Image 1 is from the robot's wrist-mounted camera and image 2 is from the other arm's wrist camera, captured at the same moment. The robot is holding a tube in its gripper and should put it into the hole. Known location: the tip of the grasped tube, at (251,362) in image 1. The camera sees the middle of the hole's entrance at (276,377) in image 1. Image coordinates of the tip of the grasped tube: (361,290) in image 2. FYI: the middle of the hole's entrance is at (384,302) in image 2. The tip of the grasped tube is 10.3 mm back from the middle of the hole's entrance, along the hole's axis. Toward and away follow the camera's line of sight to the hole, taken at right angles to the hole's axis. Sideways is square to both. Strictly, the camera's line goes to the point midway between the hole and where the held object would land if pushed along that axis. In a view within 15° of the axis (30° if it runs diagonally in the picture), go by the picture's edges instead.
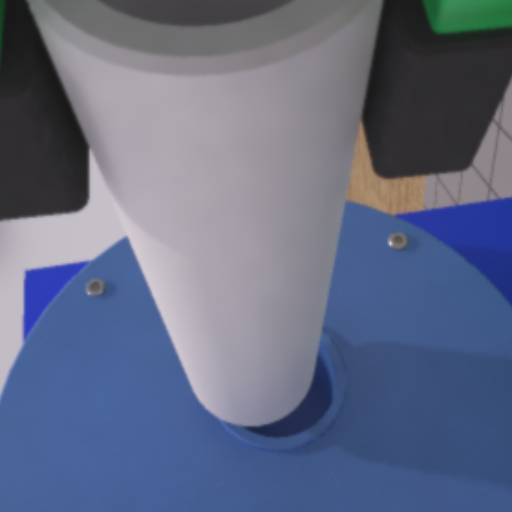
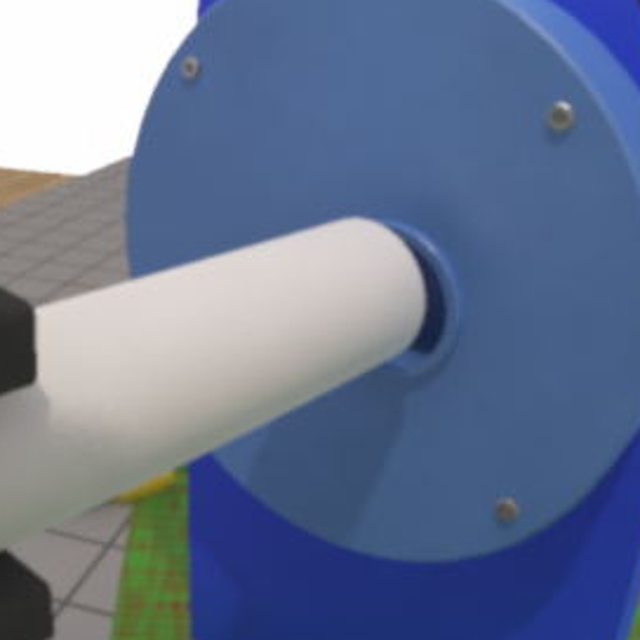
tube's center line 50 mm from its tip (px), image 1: (239,258)
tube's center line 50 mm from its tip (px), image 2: (162,369)
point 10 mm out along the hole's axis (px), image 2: (356,316)
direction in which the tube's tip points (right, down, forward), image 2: [0.61, -0.16, 0.78]
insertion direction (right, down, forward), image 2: [0.58, -0.16, 0.80]
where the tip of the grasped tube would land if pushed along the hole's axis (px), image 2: (390,277)
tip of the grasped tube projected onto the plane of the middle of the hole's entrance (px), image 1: (252,377)

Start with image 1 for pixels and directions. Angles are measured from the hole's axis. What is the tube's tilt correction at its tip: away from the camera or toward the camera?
The tip needs 2° toward the camera.

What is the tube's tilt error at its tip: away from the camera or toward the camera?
The tip is off by 2° away from the camera.

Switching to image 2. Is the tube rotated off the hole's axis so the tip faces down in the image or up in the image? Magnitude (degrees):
down, 1 degree
